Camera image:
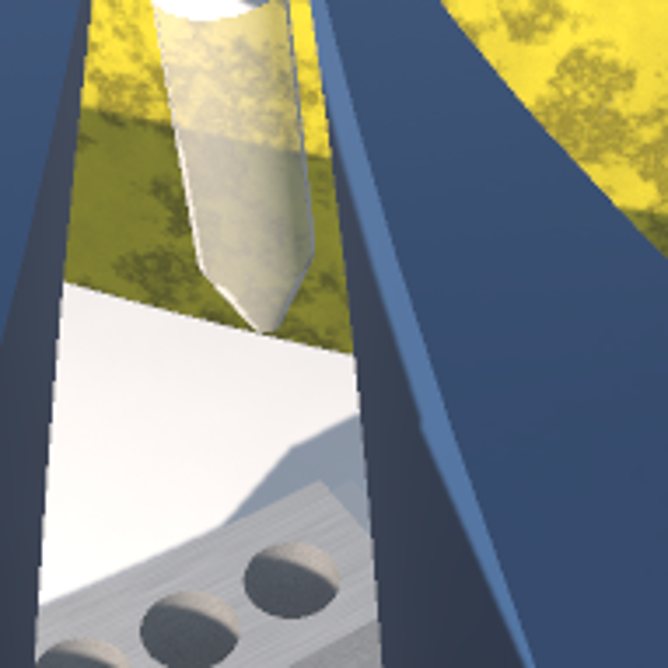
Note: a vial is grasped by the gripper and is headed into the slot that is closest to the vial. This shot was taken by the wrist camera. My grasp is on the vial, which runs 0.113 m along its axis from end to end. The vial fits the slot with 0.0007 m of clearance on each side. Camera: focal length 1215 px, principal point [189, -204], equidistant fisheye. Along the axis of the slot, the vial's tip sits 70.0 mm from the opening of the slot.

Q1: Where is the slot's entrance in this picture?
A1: [291, 579]

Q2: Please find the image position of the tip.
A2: [266, 322]

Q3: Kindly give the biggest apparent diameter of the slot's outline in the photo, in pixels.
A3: 96

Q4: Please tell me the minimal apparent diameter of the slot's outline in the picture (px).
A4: 76

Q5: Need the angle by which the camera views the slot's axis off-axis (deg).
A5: 32

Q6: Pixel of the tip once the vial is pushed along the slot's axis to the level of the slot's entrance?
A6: [265, 579]

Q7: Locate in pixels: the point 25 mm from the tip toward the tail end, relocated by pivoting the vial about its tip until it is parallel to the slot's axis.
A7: [265, 189]

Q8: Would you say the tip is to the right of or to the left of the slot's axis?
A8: left

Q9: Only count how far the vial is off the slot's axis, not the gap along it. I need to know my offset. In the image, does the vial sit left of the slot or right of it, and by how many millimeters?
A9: Left of it, 5 mm

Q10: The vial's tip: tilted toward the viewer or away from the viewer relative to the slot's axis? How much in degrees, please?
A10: 0°
